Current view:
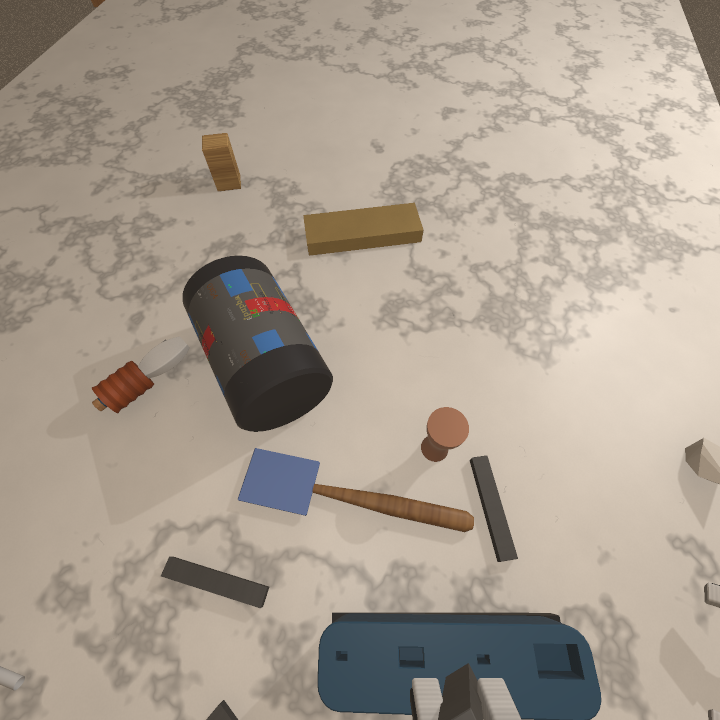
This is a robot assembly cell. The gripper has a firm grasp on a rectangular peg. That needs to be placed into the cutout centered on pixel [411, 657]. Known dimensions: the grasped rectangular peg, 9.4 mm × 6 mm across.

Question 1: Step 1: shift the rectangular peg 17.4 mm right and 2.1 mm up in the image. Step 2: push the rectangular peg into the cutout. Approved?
Not yet. That move goes the wrong way. Tilt the rectangular peg's rear end 6.9 degrees right, pivoting on its tip. Roll it 27.2 degrees clockwise, as seen from its rear end. Move the rectangular peg 17.4 mm left and 2.1 mm up in the image. Then push it straight in.
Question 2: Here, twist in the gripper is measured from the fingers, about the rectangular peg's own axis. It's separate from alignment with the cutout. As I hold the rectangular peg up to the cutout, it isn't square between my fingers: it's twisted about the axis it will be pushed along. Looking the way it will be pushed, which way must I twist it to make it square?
Clockwise
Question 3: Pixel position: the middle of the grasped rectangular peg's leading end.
[462, 679]
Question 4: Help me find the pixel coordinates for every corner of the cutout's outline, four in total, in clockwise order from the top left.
[398, 647], [423, 647], [424, 668], [399, 667]
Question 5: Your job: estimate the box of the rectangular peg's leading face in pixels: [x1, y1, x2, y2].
[445, 662, 478, 696]
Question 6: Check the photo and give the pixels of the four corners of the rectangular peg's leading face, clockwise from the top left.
[445, 676], [468, 662], [478, 682], [455, 696]
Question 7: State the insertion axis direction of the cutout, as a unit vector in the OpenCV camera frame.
[0.11, 0.47, 0.88]
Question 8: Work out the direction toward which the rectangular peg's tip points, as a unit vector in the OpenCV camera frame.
[0.23, 0.47, 0.85]
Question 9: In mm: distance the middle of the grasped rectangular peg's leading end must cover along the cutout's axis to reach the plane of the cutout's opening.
Hard to tell from nearly end-on: about 8 to 29 mm. A look from the side would settle it.
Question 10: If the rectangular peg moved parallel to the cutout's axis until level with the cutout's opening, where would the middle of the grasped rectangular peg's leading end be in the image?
[455, 665]
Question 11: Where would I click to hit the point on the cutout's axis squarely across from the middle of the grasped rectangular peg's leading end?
[411, 670]
